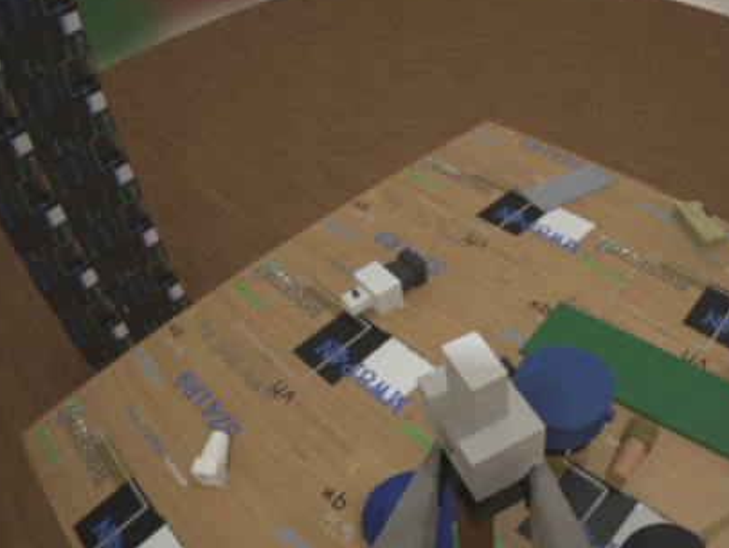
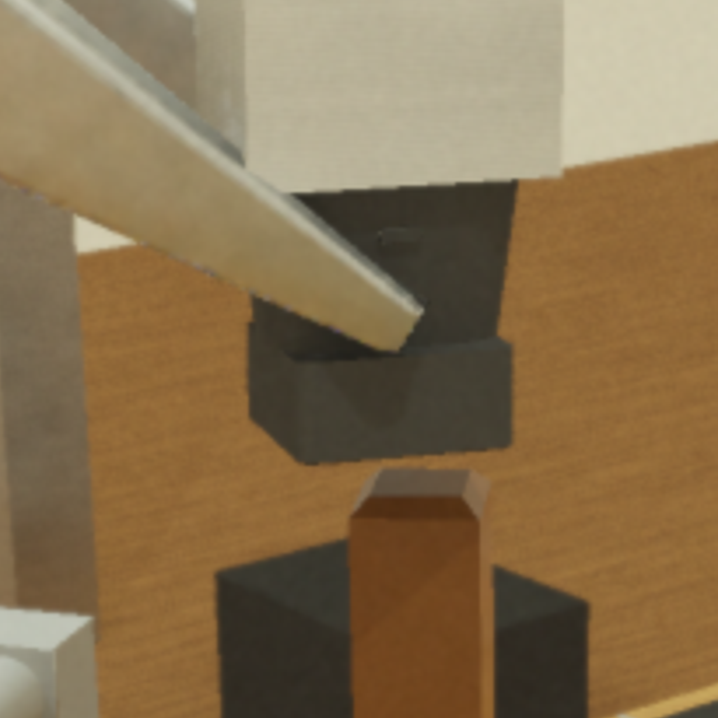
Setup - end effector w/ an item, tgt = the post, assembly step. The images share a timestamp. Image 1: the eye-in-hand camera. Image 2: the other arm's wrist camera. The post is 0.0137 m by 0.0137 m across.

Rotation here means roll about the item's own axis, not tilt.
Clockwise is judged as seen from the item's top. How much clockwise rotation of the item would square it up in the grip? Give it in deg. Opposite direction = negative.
31
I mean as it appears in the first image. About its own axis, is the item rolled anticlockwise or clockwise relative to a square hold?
Anticlockwise
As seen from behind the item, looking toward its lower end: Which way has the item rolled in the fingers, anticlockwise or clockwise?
Anticlockwise
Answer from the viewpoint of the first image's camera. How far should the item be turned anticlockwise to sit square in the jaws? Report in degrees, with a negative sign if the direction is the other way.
-31
